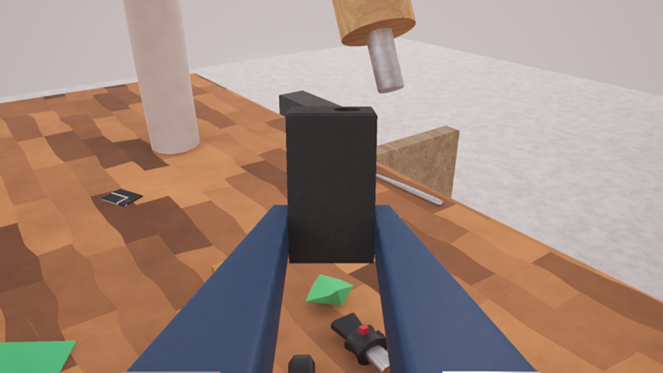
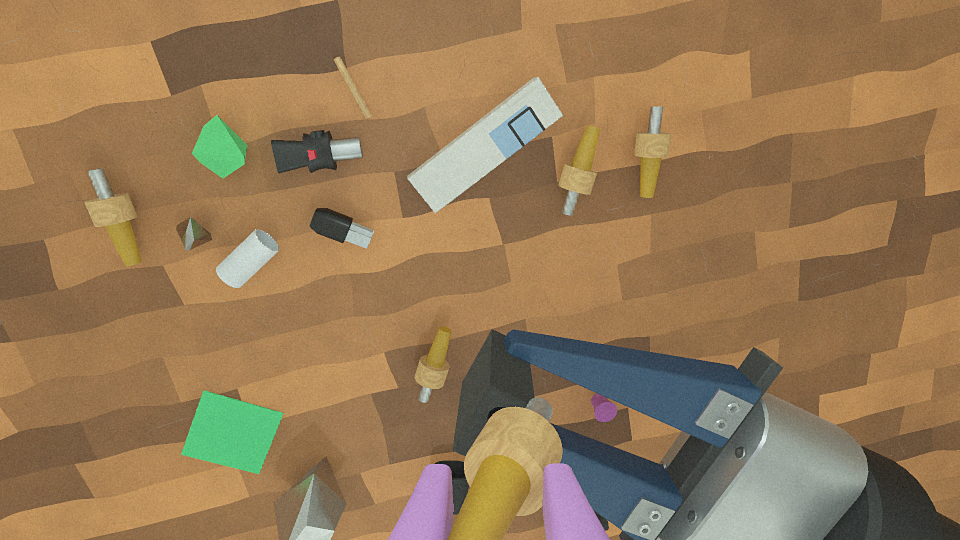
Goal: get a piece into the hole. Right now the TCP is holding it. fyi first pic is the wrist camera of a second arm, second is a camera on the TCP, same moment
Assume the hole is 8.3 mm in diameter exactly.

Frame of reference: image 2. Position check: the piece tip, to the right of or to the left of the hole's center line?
right
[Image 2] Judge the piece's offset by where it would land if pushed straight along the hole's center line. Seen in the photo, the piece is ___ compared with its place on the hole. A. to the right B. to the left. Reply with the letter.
A
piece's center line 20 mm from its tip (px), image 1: [375, 21]
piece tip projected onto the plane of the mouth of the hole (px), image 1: [390, 112]
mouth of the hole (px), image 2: [500, 418]
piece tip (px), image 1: [391, 89]
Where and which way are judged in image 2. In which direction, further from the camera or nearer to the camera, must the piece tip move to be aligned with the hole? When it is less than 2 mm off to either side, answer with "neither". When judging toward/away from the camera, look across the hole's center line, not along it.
further
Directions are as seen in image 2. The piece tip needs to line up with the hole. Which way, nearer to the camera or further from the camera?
further
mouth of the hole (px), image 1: [347, 109]
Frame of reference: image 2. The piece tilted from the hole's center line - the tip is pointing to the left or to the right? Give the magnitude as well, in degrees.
right, 20.9 deg
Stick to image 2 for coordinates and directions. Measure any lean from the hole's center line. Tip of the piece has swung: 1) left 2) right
2
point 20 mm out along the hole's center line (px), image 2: [500, 458]
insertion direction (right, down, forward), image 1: [0.00, 0.96, 0.28]
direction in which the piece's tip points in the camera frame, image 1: [0.22, 0.98, -0.01]
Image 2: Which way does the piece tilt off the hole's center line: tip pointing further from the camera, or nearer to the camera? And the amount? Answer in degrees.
nearer, 2.2 deg
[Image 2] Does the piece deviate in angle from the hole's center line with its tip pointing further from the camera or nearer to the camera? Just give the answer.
nearer
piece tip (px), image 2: [540, 408]
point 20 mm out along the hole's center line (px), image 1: [348, 40]
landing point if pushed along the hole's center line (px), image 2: [538, 397]
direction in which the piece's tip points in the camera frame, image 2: [0.38, -0.29, 0.88]
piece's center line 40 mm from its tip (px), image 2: [491, 504]
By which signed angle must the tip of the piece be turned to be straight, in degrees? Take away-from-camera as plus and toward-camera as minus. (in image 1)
+16.0°
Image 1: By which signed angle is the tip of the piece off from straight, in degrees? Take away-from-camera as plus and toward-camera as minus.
-16.0°
